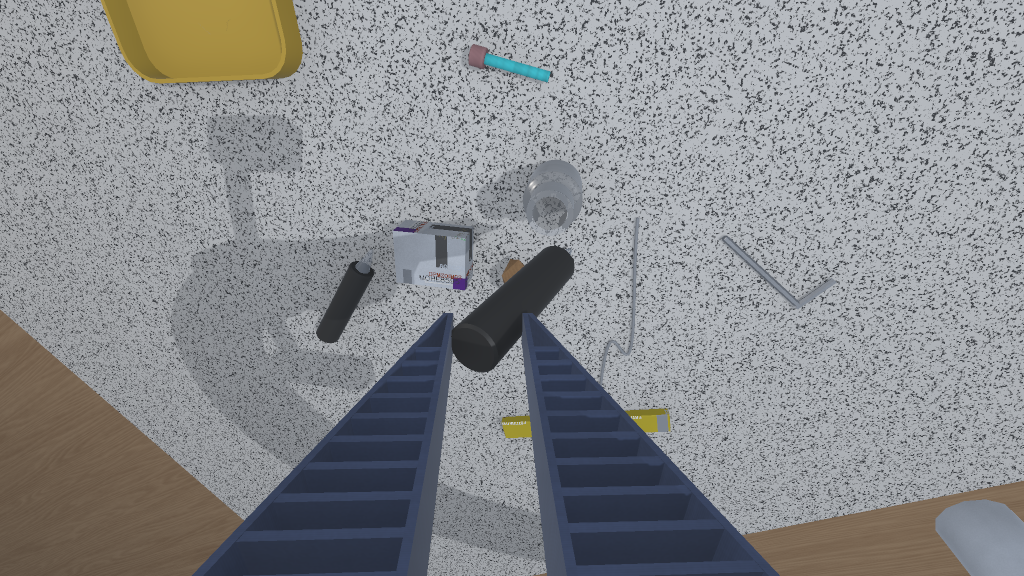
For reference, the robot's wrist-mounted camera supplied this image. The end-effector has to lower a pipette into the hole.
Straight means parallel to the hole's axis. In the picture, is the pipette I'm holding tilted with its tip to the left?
No
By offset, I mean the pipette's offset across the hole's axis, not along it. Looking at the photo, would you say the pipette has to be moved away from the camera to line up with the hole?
No
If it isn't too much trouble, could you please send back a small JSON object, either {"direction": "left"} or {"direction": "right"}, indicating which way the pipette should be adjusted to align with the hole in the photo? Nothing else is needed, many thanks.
{"direction": "left"}
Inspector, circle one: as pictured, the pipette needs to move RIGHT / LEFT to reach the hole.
Left
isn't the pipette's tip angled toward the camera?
yes
